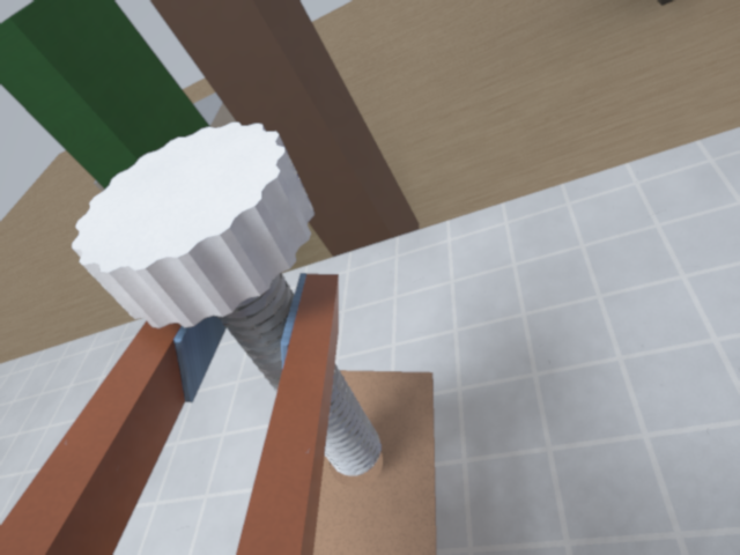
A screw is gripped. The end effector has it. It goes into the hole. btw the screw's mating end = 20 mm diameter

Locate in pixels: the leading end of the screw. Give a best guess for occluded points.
(356, 451)

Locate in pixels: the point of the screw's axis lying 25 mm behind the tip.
(334, 418)

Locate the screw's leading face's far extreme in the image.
(352, 430)

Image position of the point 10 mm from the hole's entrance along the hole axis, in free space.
(353, 448)

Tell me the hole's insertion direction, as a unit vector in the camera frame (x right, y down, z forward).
[0.09, 0.70, 0.71]

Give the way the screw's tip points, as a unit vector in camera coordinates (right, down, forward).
[0.30, 0.67, 0.68]

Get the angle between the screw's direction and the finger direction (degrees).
73

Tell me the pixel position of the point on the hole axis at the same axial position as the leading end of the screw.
(354, 451)

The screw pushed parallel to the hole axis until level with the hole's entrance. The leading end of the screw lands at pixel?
(358, 460)

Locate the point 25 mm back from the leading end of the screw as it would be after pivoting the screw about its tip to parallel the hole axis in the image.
(349, 417)

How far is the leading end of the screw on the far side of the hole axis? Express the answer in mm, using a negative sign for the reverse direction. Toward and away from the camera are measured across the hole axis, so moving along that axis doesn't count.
-0.3

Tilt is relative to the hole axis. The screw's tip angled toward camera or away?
toward

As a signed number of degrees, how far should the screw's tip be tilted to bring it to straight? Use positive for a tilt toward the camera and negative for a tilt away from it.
-3°

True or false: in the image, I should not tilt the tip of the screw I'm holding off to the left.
False

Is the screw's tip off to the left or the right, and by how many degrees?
The right, 12°
